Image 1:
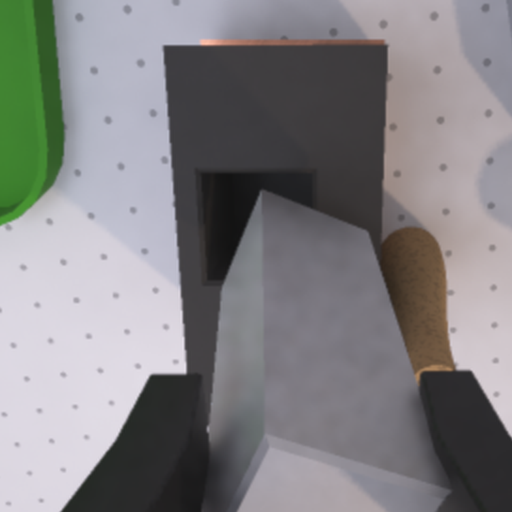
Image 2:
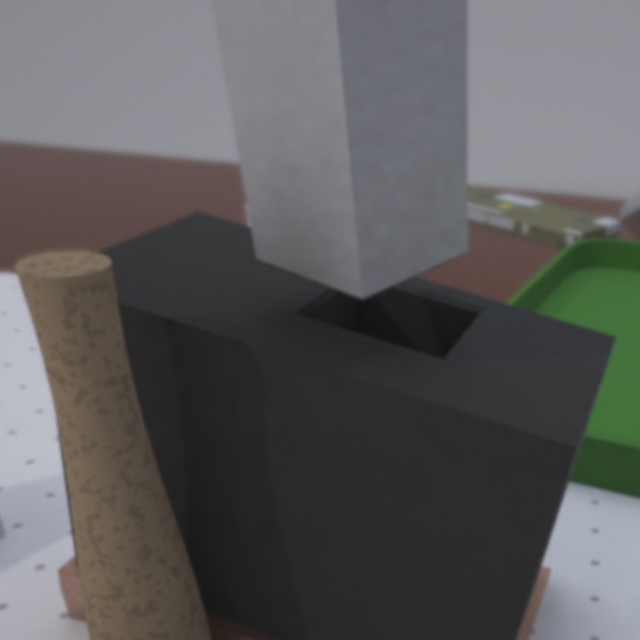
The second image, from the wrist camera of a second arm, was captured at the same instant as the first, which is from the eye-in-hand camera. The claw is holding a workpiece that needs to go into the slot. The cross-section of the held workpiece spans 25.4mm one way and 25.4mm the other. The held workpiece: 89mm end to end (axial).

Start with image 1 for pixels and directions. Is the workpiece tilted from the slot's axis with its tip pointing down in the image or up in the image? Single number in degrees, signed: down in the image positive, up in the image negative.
-9.8
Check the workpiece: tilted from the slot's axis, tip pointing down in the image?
no
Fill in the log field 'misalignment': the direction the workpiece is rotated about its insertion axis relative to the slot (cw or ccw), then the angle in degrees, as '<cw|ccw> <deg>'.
cw 23.3
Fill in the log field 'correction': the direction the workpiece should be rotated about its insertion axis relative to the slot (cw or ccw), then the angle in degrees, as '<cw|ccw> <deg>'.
ccw 23.3
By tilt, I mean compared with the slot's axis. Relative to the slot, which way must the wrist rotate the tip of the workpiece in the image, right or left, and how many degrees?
Right, 5.6 degrees
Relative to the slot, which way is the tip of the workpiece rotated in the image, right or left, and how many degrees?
Left, 5.6 degrees
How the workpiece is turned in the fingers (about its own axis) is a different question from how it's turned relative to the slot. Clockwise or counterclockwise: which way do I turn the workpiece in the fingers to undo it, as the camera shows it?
counterclockwise
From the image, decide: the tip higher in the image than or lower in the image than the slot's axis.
lower
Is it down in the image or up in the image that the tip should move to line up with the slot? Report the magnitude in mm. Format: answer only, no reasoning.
4.4 mm up
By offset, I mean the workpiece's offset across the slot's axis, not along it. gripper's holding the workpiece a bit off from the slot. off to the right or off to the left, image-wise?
to the right
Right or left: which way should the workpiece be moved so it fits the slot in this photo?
left
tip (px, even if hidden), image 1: (293, 258)
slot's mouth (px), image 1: (257, 229)
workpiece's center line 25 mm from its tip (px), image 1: (298, 309)
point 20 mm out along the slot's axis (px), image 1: (247, 248)
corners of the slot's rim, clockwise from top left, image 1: (199, 172), (311, 173), (312, 282), (206, 281)
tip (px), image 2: (363, 260)
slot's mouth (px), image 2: (397, 310)
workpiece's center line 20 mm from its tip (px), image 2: (352, 133)
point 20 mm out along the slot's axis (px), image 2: (413, 201)
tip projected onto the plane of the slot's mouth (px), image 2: (356, 320)
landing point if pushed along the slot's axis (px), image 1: (296, 247)
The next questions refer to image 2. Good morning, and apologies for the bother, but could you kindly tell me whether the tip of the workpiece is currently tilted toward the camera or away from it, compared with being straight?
Away
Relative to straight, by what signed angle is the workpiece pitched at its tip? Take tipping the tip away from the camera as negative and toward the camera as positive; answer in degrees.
-2.2°
